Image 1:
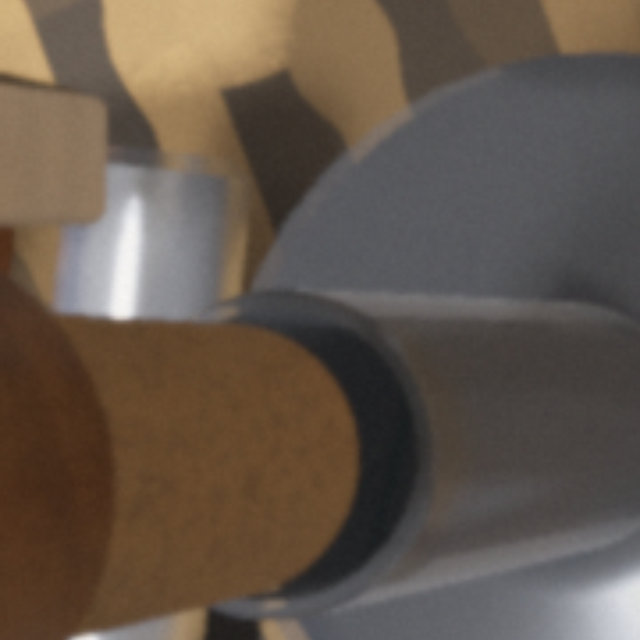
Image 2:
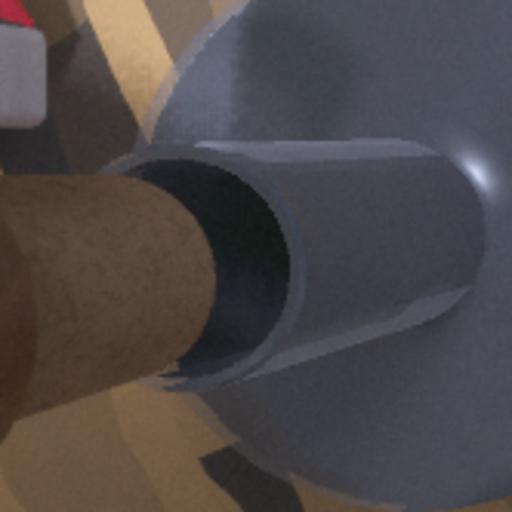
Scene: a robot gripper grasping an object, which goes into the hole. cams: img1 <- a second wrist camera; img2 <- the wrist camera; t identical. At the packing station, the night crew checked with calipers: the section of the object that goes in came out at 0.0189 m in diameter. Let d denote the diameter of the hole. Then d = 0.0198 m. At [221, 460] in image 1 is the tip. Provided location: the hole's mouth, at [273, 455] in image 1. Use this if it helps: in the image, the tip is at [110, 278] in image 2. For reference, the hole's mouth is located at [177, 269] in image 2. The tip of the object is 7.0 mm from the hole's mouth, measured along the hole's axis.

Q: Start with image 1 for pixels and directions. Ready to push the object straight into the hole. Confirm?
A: No. Move the object 1.3 mm away from the camera. Then slide it straight in.
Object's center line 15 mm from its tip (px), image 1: [35, 478]
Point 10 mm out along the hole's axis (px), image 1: [167, 465]
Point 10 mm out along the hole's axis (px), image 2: [101, 282]
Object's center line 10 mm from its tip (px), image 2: [21, 293]
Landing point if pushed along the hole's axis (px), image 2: [163, 270]
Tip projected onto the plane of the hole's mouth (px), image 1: [292, 454]
